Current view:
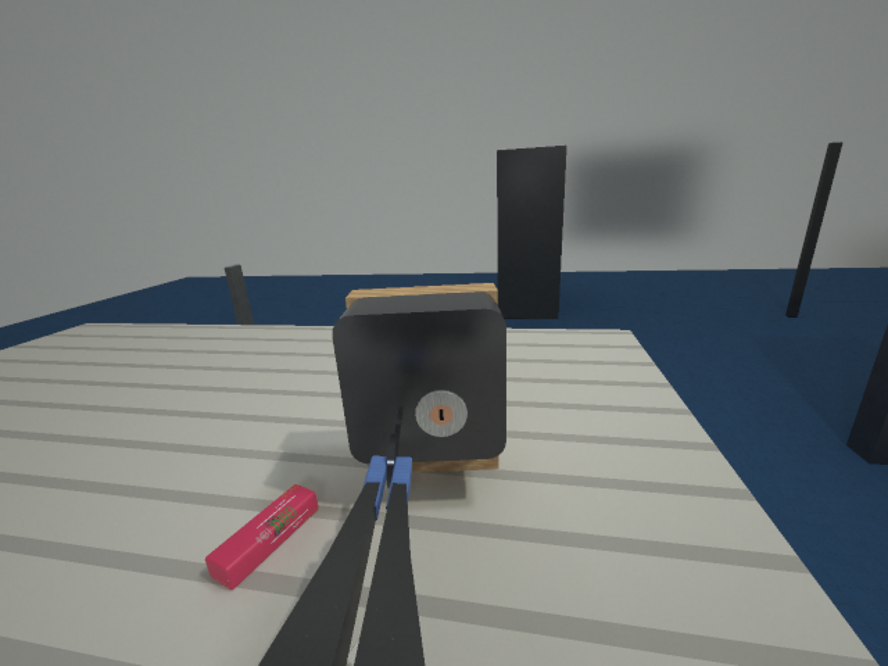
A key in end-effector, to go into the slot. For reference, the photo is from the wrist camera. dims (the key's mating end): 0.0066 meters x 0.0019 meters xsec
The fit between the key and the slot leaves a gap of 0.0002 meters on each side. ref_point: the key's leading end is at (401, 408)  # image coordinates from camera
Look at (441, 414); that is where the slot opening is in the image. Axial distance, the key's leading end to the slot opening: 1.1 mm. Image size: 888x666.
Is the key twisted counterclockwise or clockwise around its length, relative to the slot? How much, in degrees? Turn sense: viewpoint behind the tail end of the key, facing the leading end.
Can't tell exactly from this view: somewhere between 16° clockwise and 14° counterclockwise. I'd look again from closer, or from another side.
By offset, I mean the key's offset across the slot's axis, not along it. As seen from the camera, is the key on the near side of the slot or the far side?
near
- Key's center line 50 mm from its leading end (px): (390, 473)
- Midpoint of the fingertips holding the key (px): (392, 463)
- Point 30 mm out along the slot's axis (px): (441, 448)
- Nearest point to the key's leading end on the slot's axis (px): (441, 416)
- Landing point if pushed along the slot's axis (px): (401, 406)
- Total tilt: 2°
